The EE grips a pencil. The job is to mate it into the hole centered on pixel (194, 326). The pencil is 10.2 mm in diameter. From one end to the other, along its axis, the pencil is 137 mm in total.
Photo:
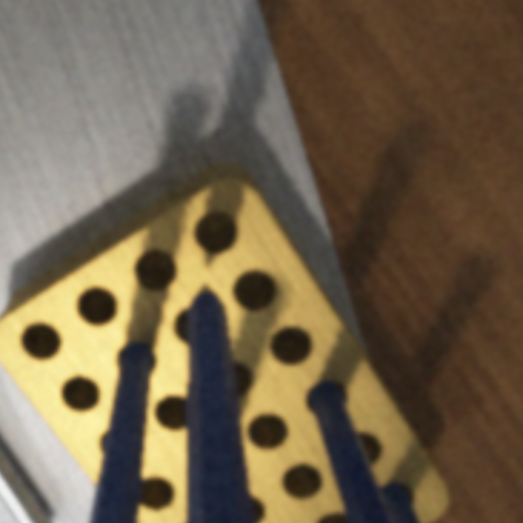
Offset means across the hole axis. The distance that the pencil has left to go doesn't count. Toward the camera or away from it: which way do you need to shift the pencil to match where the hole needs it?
Away

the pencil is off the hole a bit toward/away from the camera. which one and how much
toward, 15.0 mm

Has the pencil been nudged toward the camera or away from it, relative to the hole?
Toward it

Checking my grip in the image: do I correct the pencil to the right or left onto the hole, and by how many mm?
Left, 3.6 mm
